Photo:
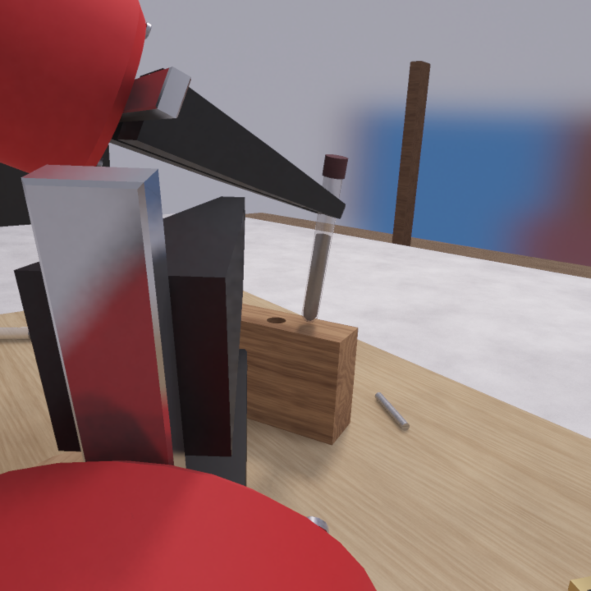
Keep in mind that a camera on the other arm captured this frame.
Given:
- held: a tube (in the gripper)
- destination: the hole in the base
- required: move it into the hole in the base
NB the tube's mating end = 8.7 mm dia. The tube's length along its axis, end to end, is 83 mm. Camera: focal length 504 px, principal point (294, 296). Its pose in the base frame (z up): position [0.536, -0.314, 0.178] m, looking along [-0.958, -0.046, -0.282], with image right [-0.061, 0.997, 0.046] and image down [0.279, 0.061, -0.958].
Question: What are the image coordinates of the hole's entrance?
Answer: (276, 320)
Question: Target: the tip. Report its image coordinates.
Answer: (308, 321)
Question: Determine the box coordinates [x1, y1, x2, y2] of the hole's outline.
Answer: [266, 317, 285, 323]
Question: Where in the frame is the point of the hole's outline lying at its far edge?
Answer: (276, 317)
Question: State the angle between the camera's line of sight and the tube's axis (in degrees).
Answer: 64°
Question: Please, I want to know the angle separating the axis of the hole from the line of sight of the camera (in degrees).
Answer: 71°
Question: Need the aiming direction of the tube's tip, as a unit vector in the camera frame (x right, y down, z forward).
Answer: [-0.14, 0.91, 0.40]
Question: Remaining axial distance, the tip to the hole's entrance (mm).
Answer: 1.9 mm
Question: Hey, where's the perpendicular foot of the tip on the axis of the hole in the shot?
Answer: (276, 316)
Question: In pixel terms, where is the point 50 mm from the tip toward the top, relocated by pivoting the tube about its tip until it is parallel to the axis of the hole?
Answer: (314, 223)
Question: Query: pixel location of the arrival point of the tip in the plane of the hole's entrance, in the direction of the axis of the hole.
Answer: (308, 324)
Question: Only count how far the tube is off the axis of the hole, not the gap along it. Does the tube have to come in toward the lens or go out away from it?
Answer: out
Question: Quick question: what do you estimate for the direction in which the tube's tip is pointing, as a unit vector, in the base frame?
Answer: [-0.12, -0.10, -0.99]
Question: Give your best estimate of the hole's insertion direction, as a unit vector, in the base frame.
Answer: [0.00, 0.00, -1.00]
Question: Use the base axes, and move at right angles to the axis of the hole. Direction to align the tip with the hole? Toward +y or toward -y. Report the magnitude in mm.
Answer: -y, 17.0 mm
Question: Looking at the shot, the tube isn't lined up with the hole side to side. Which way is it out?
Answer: Right
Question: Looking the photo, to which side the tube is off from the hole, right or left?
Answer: Right
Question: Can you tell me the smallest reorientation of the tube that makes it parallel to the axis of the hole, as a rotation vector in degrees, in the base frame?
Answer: [6, -7, 0]
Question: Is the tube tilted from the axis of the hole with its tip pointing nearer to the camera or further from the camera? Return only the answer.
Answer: Further
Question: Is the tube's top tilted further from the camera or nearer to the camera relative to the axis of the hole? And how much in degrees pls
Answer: Nearer, 7°
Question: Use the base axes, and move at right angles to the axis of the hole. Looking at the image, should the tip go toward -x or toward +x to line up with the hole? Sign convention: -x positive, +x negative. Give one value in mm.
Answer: 3.8
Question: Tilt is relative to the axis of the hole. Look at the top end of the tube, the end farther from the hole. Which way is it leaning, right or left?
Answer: Right
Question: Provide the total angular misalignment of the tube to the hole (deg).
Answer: 9°
